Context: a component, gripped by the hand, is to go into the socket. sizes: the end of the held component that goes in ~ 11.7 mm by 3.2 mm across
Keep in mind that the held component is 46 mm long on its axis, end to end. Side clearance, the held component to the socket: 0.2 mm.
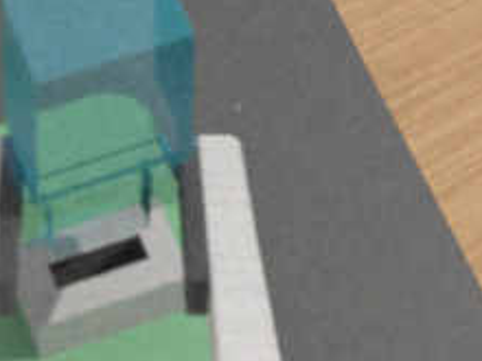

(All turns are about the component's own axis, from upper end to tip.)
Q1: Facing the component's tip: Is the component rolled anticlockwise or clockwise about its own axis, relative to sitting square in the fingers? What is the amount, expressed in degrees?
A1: 20 degrees clockwise
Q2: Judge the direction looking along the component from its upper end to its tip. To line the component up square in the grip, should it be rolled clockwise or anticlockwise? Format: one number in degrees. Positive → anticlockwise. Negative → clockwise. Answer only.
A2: -20
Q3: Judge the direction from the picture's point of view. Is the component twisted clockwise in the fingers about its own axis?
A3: no
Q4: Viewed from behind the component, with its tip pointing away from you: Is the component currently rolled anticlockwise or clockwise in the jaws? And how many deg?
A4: 20 degrees anticlockwise
